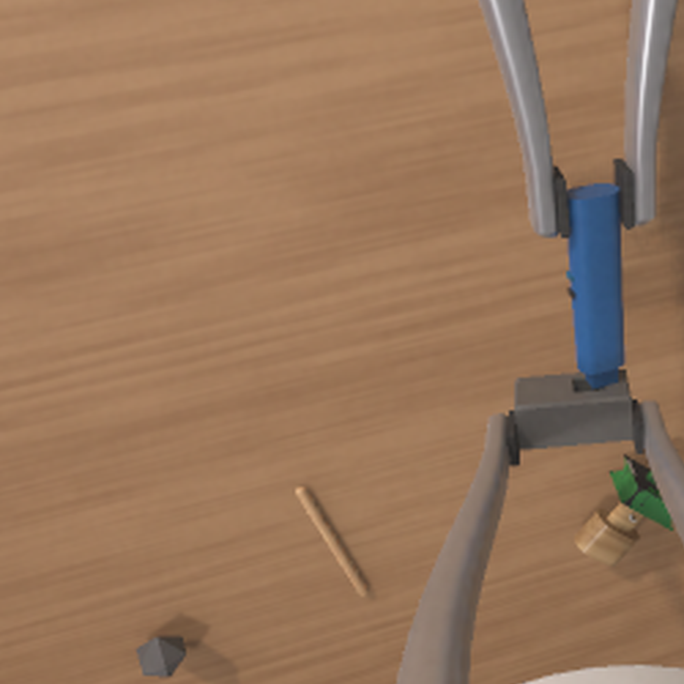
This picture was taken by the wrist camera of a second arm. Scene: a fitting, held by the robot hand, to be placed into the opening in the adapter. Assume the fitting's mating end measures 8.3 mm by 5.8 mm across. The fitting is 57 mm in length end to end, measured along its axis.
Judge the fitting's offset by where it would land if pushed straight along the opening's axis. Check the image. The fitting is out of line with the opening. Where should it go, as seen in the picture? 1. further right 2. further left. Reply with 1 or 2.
2
